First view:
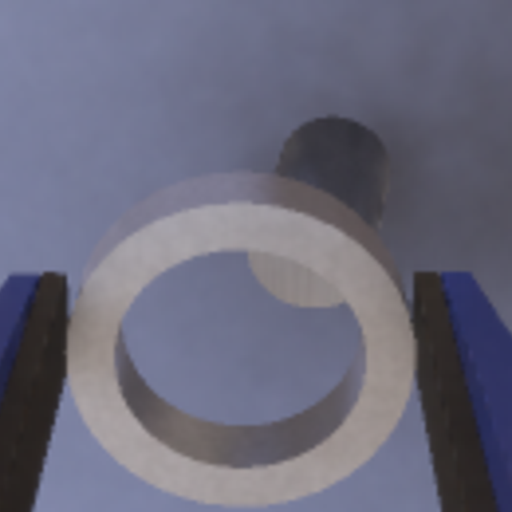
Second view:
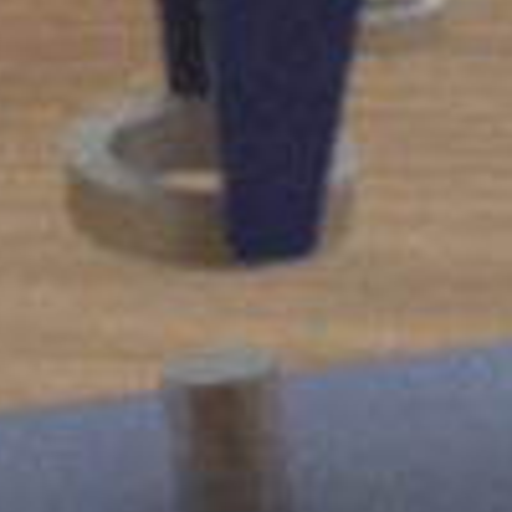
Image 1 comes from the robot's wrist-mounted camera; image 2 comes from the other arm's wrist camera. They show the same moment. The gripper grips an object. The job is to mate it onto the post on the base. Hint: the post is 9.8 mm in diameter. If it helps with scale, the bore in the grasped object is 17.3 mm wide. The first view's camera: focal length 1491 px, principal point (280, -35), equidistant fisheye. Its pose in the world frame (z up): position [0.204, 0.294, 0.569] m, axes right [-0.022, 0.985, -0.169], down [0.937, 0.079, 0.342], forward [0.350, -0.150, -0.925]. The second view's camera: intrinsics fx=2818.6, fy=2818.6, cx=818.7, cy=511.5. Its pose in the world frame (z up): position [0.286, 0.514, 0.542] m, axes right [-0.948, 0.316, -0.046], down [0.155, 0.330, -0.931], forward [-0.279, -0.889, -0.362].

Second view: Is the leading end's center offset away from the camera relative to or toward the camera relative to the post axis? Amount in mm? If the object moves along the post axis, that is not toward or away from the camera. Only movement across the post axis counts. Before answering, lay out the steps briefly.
The second view: leading end at (211, 214), post at (218, 364)
The first view: leading end at (241, 323), post at (309, 256)
Let g be the gap along the axis, d the offset away from the second view's camera, and s the offset to the right in the second view
s ≈ 1.0 mm
In the second view it looks 12.6 mm out along the axis: 0.95 g + 0.3 d = 12.6
In the first view it looks -3.2 mm across the axis (right is positive): -0.99 d - 0.12 s = -3.2
Solving: g = 12.3 mm, d = 3.1 mm
So: away, 3.1 mm
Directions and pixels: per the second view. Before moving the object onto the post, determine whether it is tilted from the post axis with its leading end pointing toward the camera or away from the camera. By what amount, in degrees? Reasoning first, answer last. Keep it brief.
If it were straight, the object would be seen about 76° from end-on
It's seen about 66° from end-on
Its tail end leans 76 - 66 = 10° toward the camera, so its leading end points away from the camera
So: away, 10°
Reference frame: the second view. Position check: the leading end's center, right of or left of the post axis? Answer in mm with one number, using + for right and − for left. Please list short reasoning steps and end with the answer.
Leading end at (211, 214), post at (218, 364)
Gap along the axis ≈ 12.3 mm
Pushed straight on, it lands at (228, 352)
Its miss has a component of 11.8 px right
Scale that way ≈ 11.93 px/mm
Offset = 11.8 / 11.93 = 1.0 mm
So: 1.0
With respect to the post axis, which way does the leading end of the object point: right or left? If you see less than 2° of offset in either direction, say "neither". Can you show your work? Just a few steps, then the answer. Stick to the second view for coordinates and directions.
Leading end at (211, 214)
10 mm back along its center line: (213, 103)
If it were straight, that would be at (196, 97)
The difference has a component of 16.6 px right
At about 12.29 px/mm, that's 16.6 / 12.29 = 1.4 mm
Its tail end leans asin(1.4 / 10) = 8° that way, so its leading end points left
So: left
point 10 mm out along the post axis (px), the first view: (288, 325)
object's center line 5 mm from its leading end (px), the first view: (240, 357)
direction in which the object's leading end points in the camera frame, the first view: [-0.01, -0.24, 0.97]
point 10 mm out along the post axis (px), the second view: (203, 251)
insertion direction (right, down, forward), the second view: [0.05, 0.93, 0.36]
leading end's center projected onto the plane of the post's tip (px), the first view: (271, 238)
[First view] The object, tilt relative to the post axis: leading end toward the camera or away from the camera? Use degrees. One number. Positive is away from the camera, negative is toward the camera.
9
